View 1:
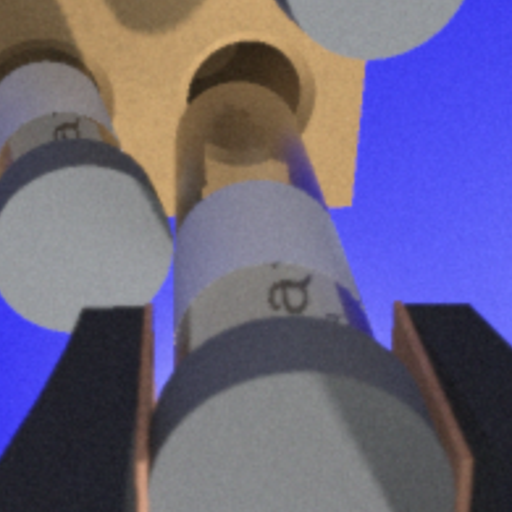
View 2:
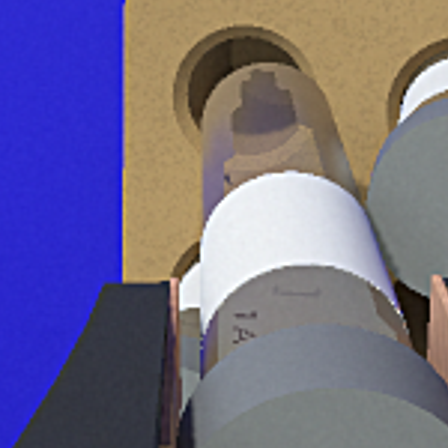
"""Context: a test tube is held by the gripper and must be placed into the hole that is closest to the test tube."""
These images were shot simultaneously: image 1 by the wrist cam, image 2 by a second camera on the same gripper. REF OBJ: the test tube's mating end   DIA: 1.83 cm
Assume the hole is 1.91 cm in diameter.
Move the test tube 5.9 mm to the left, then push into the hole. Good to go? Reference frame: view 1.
Not yet. That move goes the wrong way. Swing the test tube's rear end 11° to the right and 4° toward the bottom of the picture, pivoting on its tip. Shift the test tube 5.9 mm to the right. Then guide it straight in.
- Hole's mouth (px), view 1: (246, 100)
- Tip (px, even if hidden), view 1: (236, 140)
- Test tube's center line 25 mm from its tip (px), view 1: (245, 194)
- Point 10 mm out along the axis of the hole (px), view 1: (262, 120)
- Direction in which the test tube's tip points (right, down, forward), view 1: [0.06, -0.35, 0.93]
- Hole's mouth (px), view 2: (244, 99)
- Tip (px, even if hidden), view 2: (266, 124)
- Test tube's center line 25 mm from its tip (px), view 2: (276, 183)
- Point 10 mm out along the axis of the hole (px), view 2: (233, 112)
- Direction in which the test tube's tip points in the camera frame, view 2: [0.06, -0.35, 0.93]
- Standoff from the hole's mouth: 17.7 mm
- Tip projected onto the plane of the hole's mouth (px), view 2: (282, 100)
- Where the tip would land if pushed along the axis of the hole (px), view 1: (211, 103)
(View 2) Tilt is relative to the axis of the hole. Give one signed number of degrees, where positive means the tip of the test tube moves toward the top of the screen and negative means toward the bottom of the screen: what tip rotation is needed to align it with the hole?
-4
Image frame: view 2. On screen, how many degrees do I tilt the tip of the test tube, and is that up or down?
4°, down
